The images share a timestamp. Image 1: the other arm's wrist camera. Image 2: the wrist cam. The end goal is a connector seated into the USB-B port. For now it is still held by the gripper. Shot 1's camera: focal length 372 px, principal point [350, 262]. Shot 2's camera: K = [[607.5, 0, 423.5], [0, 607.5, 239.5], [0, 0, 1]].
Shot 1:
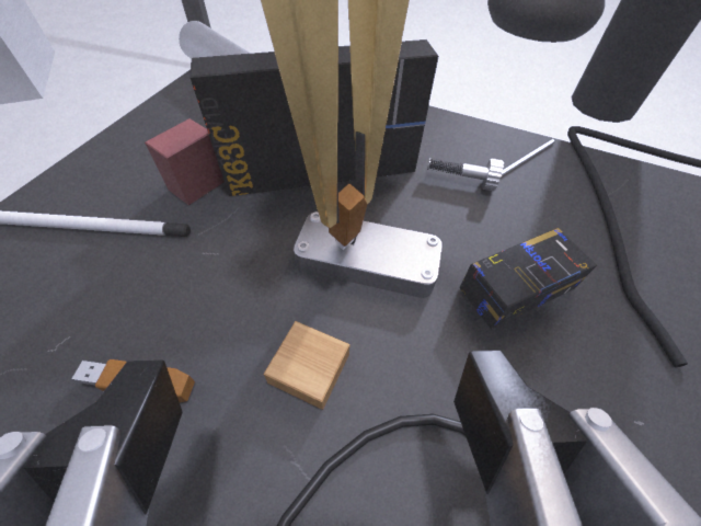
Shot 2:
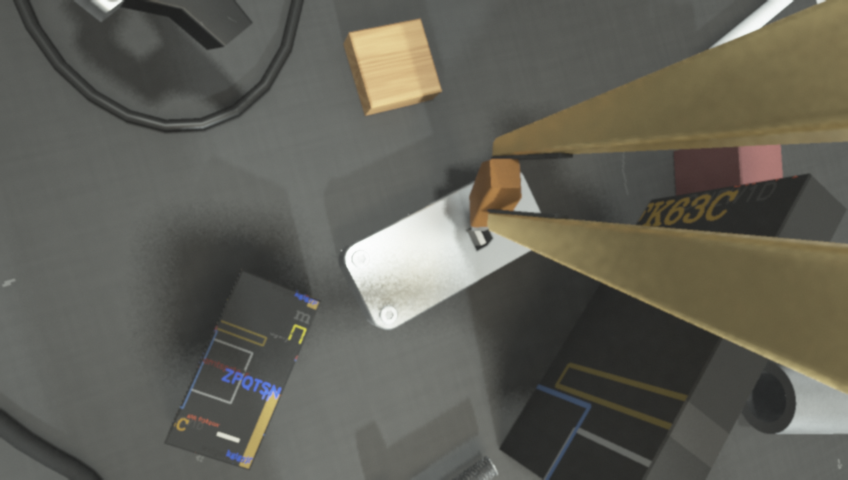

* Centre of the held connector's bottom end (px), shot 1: [343, 240]
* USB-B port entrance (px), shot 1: [348, 237]
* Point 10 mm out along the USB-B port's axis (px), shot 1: [349, 225]
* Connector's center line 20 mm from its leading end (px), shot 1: [345, 225]
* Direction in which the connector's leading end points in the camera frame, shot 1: [-0.07, 0.31, 0.95]
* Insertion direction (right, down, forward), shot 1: [-0.02, 0.59, 0.81]
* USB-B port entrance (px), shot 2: [480, 235]
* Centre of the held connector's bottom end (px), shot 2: [481, 220]
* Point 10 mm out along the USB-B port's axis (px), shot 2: [491, 234]
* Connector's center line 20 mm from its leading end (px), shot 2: [489, 203]
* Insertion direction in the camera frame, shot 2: [-0.30, 0.05, 0.95]
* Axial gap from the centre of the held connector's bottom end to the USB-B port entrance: 3.3 mm
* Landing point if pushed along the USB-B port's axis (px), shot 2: [477, 220]
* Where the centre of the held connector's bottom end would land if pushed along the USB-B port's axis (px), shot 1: [343, 244]
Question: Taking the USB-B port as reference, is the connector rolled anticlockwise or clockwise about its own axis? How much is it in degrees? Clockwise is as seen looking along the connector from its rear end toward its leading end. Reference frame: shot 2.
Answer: Clockwise, 28°
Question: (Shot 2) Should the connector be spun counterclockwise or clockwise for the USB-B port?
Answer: Counterclockwise
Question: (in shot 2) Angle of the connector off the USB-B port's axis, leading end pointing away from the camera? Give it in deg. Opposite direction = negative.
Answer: +12
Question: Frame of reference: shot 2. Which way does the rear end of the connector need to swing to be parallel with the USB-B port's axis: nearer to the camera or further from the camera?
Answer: Further
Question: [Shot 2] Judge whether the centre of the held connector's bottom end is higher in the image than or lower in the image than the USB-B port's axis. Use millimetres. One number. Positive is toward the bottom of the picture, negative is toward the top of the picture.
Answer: -5.5
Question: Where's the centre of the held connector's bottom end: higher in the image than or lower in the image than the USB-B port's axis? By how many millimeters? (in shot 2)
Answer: Higher, 5.5 mm
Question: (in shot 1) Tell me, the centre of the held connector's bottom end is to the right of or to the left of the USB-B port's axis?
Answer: Left
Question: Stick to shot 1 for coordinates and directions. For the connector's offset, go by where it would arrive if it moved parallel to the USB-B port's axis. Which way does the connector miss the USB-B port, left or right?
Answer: left
